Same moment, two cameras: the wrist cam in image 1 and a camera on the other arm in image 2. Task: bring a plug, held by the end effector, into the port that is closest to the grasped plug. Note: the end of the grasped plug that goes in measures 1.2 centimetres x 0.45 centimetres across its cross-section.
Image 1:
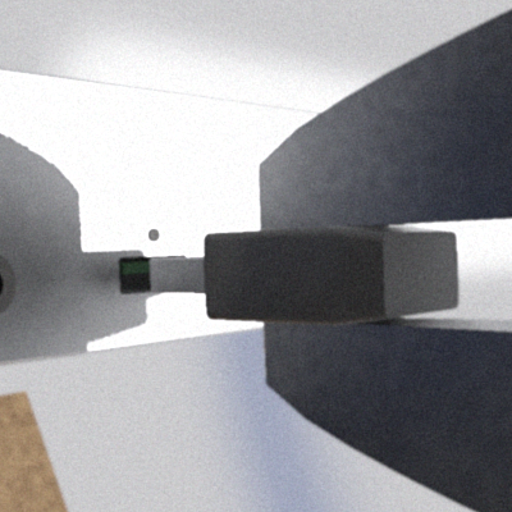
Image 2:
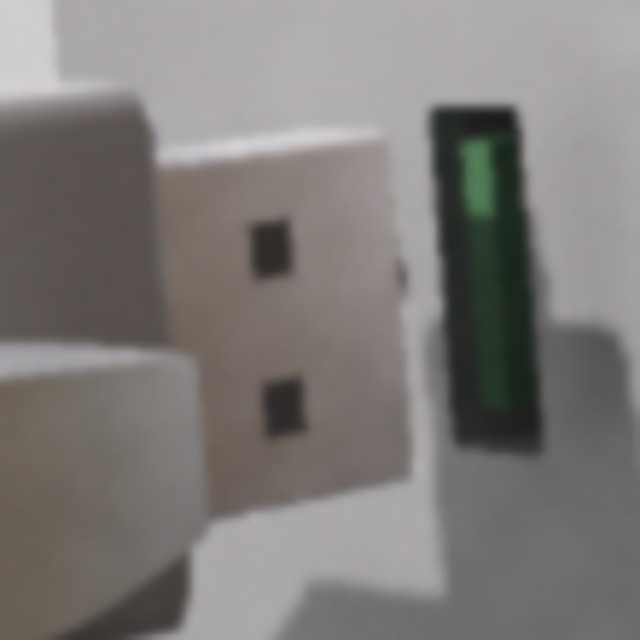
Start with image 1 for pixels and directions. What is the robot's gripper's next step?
It's lined up and straight, so guide it straight in.
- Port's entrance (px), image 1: [154, 273]
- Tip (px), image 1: [183, 273]
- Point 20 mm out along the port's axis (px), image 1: [265, 273]
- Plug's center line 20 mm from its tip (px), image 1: [301, 273]
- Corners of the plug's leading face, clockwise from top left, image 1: [148, 258], [214, 255], [215, 288], [149, 293]
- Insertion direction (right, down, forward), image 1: [-0.76, 0.00, 0.65]
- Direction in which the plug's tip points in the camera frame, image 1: [-0.76, 0.00, 0.65]
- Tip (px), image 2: [364, 303]
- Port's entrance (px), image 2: [485, 279]
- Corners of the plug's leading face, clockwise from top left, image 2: [308, 129], [393, 130], [420, 479], [335, 470]
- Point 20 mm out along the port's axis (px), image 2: [25, 359]
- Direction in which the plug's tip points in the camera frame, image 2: [0.74, -0.12, 0.66]
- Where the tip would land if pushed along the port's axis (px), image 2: [485, 281]
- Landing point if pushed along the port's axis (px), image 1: [154, 273]
